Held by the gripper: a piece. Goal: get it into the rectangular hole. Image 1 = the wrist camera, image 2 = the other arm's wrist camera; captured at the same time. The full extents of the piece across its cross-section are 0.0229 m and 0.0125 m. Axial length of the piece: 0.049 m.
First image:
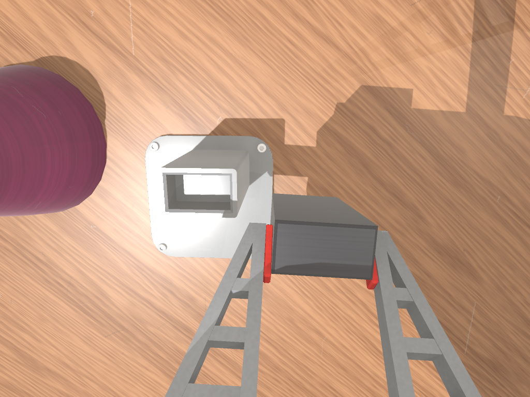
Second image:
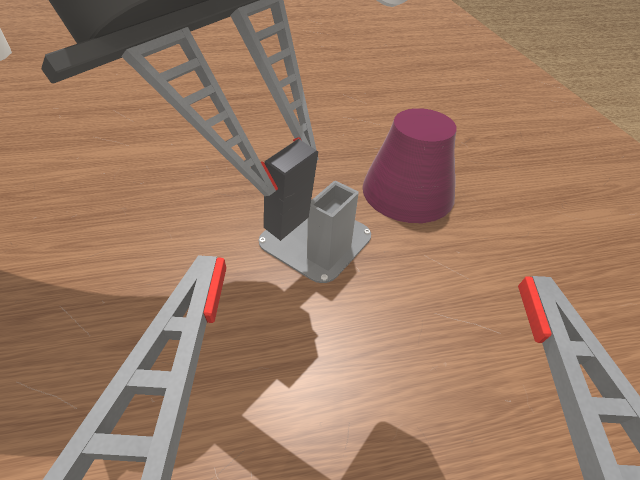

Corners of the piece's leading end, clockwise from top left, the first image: (274, 195), (334, 198), (331, 229), (272, 225)
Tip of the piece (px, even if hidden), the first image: (303, 212)
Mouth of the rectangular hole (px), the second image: (333, 197)
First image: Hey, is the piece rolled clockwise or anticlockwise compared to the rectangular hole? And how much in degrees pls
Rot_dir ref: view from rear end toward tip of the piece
Clockwise, 3°
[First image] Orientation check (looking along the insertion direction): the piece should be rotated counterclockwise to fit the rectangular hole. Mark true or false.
True
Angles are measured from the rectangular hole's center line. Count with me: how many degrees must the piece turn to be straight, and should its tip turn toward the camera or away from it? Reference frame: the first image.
8 degrees, toward the camera.
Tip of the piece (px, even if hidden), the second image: (286, 223)
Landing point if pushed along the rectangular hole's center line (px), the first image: (302, 208)
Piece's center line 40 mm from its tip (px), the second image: (290, 170)
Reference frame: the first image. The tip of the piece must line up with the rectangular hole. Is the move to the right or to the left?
Left
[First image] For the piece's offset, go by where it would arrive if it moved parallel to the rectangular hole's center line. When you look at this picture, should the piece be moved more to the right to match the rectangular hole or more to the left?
left
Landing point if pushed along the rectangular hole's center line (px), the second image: (286, 229)
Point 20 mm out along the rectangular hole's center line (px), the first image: (183, 209)
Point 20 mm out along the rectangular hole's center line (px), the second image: (335, 171)
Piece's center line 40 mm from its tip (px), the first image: (318, 240)
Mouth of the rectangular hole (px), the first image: (198, 193)
